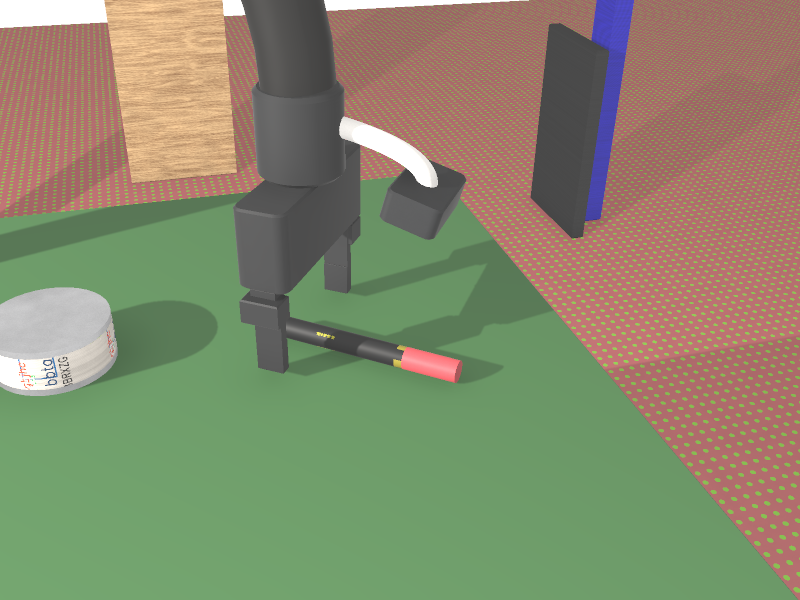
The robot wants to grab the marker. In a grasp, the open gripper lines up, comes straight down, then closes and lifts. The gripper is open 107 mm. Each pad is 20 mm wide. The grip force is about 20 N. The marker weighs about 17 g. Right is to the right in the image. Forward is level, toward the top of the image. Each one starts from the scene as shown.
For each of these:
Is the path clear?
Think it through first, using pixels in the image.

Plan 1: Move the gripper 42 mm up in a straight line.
Path of the gripper's tip: [308, 325] to [306, 277]
Height above the table: 7 mm to 49 mm
Nothing is in the way.
Answer: Yes

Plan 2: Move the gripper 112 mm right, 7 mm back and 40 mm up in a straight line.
Path of the gripper's tip: [308, 325] to [459, 287]
Height above the table: 7 mm to 47 mm
Nothing is in the way.
Answer: Yes

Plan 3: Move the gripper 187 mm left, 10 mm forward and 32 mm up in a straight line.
Path of the gripper's tip: [308, 325] to [54, 278]
Height above the table: 7 mm to 39 mm
After 109 mm, a finger hits the can at [100, 327].
Answer: No

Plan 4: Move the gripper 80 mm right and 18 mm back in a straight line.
Path of the gripper's tip: [308, 325] to [414, 341]
Height above the table: 7 mm to 7 mm
Nothing is in the way.
Answer: Yes
